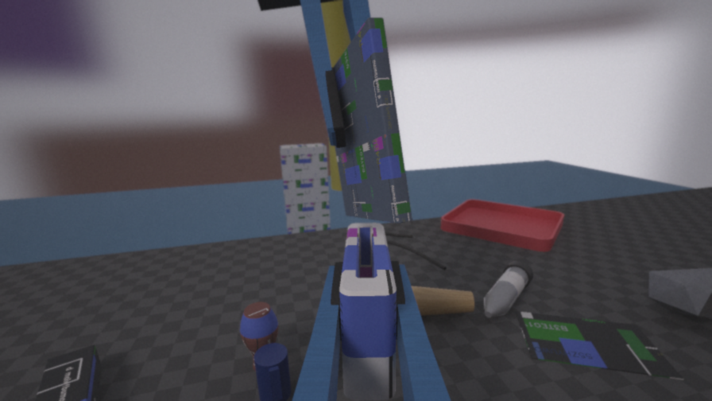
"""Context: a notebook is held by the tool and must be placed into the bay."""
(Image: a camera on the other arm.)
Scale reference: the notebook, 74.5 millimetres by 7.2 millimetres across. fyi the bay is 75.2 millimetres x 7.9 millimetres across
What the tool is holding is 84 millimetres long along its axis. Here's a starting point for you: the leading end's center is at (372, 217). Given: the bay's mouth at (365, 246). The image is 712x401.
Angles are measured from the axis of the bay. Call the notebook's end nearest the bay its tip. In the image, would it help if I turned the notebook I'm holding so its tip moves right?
No

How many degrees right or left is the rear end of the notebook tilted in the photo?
7.9° left.

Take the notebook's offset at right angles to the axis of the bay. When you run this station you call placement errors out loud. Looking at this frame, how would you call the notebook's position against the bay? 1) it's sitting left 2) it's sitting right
2

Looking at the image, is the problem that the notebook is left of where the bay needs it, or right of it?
It's right of it.

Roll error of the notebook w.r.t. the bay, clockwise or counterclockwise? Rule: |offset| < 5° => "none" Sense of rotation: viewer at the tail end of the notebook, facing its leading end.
counterclockwise

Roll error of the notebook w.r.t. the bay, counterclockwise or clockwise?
counterclockwise

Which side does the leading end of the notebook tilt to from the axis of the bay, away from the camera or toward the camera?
toward

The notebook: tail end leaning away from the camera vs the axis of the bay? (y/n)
yes

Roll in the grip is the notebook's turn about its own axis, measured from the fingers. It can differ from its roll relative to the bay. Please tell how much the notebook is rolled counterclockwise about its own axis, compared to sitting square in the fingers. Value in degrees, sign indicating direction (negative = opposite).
16.3
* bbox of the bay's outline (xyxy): [357, 225, 375, 277]
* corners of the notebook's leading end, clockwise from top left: (345, 215), (356, 213), (413, 220), (398, 223)
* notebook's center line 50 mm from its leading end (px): (358, 122)
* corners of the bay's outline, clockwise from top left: (359, 226), (371, 225), (375, 277), (357, 277)
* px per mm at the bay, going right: 1.8
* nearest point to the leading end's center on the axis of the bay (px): (365, 217)
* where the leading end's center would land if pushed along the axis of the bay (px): (373, 247)
